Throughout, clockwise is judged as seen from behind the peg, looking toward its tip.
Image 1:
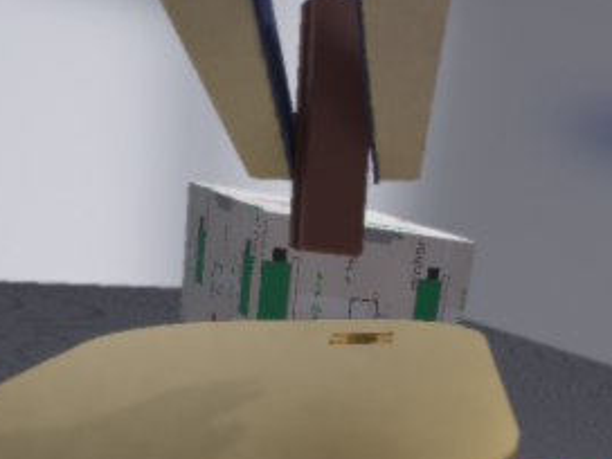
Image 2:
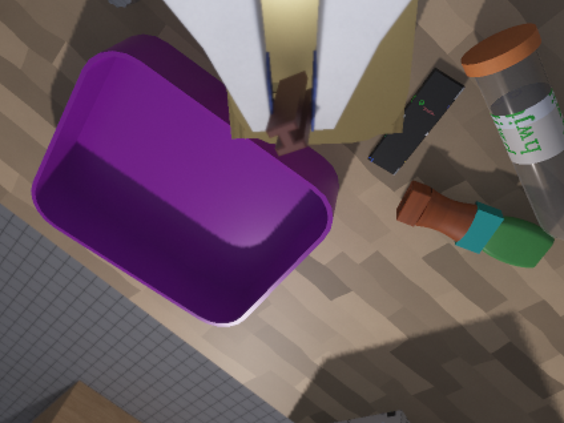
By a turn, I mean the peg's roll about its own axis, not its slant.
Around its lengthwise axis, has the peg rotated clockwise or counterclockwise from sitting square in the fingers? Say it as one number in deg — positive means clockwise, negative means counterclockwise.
-22
